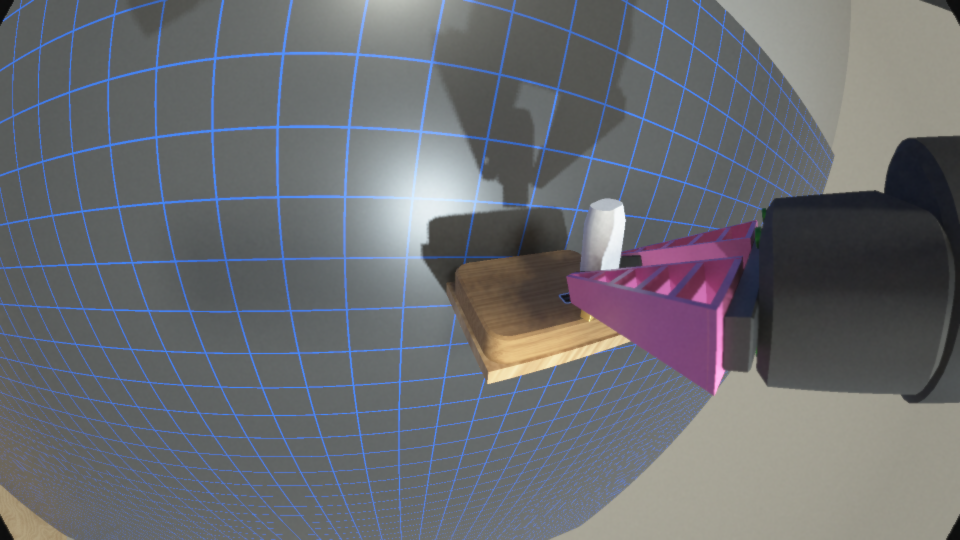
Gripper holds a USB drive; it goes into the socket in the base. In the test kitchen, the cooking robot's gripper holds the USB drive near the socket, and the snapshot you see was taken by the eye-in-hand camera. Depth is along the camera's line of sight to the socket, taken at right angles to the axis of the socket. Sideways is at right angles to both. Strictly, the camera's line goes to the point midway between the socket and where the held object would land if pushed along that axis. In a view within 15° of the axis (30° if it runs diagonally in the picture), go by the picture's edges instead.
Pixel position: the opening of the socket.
(575, 296)
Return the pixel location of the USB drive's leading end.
(593, 312)
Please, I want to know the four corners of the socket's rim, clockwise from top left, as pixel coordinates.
(559, 295), (584, 290), (591, 297), (566, 302)
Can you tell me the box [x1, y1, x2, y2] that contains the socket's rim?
[559, 290, 591, 302]
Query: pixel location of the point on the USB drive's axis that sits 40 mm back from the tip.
(605, 215)
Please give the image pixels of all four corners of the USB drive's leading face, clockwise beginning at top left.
(579, 317), (596, 303), (606, 307), (589, 322)
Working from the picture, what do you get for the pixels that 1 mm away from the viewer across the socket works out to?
1.3
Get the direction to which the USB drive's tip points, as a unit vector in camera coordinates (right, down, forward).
[0.06, 0.86, 0.51]
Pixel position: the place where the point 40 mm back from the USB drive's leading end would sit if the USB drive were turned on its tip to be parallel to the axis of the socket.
(618, 216)
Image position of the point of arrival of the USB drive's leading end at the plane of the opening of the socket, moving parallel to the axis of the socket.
(592, 316)
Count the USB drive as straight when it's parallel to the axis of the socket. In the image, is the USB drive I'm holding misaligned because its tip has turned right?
Yes
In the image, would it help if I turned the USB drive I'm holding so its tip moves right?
No
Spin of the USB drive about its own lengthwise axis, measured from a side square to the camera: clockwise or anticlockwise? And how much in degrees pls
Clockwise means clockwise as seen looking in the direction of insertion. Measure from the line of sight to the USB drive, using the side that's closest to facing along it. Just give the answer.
Clockwise, 28.1°
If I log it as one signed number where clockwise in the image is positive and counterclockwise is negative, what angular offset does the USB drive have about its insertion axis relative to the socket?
-21.2°
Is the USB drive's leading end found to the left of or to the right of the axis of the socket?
Right
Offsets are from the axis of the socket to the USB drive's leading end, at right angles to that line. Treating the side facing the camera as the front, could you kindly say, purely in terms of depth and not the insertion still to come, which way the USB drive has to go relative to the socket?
Toward the back
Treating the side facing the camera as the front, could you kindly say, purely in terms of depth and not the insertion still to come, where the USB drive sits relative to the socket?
In front of it
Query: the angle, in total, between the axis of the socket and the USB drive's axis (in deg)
6.2°
